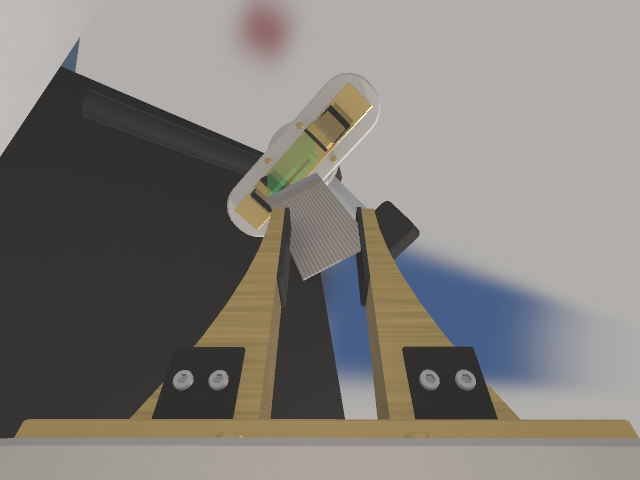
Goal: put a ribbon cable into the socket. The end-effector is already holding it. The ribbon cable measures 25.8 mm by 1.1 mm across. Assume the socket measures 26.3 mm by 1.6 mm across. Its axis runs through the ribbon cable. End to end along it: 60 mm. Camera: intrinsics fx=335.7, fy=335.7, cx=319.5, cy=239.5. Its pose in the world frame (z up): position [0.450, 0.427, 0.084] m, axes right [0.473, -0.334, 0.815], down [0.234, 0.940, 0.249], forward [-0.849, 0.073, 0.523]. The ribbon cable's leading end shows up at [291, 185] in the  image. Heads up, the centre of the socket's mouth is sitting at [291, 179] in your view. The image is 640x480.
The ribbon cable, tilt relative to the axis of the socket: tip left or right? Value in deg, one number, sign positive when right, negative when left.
-13.0
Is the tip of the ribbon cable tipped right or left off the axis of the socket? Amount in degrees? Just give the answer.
left, 13.0°
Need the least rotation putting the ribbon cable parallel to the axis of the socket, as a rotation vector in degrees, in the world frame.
[-2, 7, 13]
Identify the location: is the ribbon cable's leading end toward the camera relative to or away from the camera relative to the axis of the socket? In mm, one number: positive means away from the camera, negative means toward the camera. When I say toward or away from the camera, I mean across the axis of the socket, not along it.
0
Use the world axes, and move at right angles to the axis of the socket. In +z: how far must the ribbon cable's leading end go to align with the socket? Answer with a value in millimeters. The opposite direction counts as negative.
0
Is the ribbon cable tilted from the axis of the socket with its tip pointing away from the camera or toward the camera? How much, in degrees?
away, 7.1°
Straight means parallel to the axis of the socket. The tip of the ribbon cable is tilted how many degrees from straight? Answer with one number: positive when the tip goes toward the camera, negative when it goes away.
-7.1°
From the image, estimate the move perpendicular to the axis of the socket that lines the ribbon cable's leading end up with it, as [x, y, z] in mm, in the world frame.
[0.0, 0.0, 0.0]
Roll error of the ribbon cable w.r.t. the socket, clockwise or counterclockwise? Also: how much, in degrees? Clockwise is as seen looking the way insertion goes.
clockwise, 29.4°
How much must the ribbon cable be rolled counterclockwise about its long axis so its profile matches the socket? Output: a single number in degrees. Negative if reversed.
29.4
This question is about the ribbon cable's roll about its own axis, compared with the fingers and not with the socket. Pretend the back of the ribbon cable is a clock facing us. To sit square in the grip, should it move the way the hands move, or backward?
It should move the way the hands move, 19.8°.
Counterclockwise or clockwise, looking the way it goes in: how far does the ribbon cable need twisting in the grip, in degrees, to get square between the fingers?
clockwise, 19.8 degrees
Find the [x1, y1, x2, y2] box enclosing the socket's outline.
[273, 158, 310, 198]
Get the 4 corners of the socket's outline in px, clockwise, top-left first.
[308, 158], [310, 160], [275, 198], [273, 196]
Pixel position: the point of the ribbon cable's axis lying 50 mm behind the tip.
[328, 245]
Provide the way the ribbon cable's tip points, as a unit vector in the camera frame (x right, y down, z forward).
[-0.32, -0.54, 0.78]
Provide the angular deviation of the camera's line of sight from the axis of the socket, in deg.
31.3°
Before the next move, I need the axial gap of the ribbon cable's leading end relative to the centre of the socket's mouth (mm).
6 mm
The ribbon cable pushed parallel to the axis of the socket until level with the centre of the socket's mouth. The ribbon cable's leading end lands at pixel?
[291, 179]
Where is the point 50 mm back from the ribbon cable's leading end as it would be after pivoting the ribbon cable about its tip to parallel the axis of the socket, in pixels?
[296, 262]
